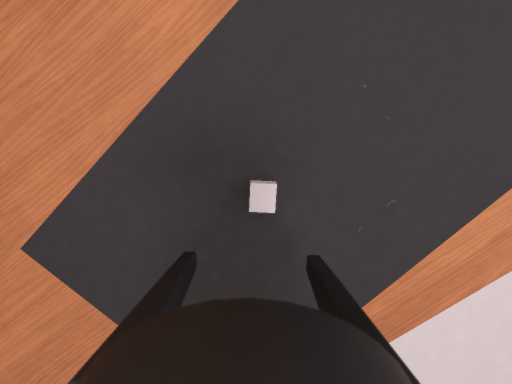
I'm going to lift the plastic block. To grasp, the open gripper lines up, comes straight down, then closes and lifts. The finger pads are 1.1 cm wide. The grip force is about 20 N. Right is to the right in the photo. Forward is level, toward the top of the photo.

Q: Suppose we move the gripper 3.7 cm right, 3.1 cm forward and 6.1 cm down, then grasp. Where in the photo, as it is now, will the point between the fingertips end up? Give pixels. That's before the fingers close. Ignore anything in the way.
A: (299, 188)

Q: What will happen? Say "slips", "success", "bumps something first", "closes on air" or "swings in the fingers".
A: bumps something first

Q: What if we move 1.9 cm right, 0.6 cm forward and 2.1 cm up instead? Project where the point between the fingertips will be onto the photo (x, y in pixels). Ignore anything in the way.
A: (289, 270)

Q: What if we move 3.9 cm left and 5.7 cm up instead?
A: (141, 338)

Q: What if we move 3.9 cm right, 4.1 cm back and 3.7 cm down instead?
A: (304, 286)

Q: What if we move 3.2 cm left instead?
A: (196, 261)
